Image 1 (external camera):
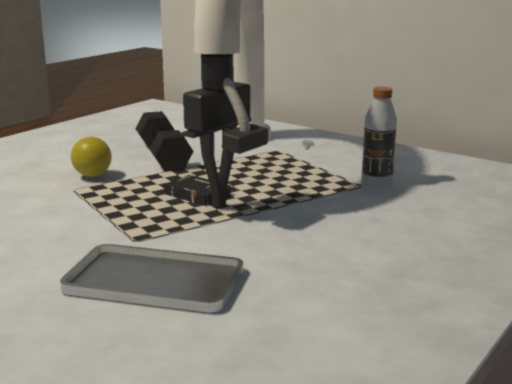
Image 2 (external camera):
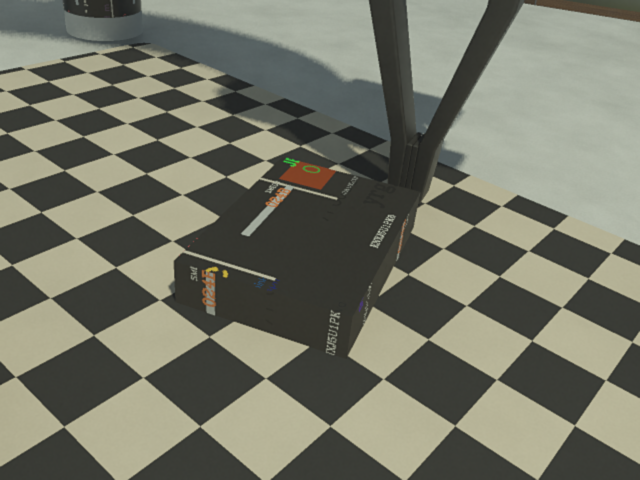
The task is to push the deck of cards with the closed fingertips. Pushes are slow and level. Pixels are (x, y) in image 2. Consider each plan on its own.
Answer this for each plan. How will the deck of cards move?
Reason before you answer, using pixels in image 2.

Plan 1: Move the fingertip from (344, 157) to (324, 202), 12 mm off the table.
Center of mass: (309, 242)
The line of the push goes through the center of mass.
That leaves almost no lever to turn it.
Answer: It slides along with almost no turn.

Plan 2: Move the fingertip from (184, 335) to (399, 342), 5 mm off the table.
Center of mass: (309, 242)
Looking along the push, its line passes 47 mm right of the center of mass.
Pushing on the right turns it counterclockwise.
Answer: It slides, and turns counterclockwise by about 20° (seen from above).
